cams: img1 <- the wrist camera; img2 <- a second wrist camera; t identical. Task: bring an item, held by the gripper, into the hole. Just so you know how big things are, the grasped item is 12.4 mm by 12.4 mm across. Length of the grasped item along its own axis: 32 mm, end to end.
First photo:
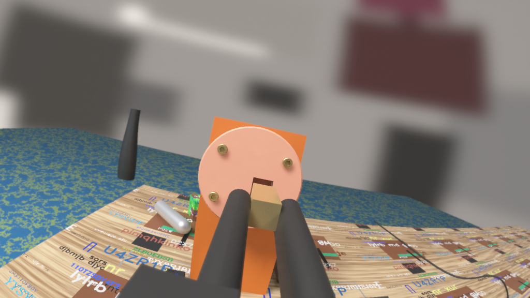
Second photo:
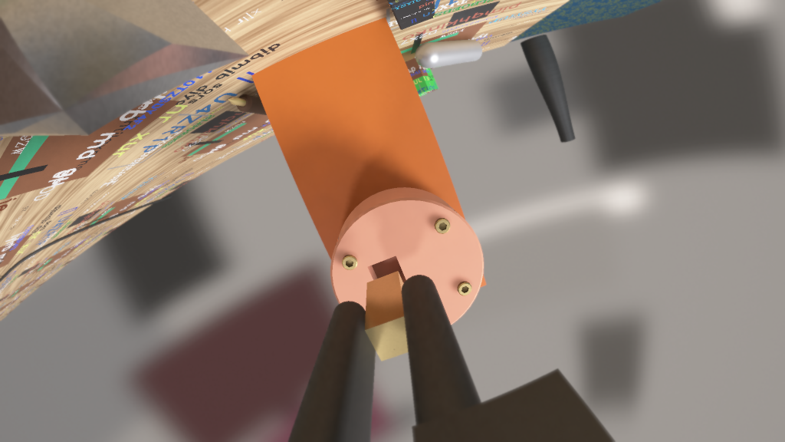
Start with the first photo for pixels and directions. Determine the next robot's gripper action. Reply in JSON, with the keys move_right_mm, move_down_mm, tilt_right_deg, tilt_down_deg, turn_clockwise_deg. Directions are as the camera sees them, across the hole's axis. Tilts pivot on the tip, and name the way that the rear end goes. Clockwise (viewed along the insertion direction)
{"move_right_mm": -0.1, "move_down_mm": 0.0, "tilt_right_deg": 0, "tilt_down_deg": 0, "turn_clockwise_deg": 0}
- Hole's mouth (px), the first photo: (261, 188)
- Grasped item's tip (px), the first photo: (262, 195)
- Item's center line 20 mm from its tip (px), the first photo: (263, 206)
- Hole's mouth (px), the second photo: (387, 274)
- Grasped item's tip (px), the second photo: (388, 290)
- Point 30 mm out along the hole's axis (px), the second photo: (390, 309)
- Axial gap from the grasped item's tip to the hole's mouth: 15.4 mm
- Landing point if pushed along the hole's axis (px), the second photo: (387, 274)
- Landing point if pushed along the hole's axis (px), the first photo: (261, 188)
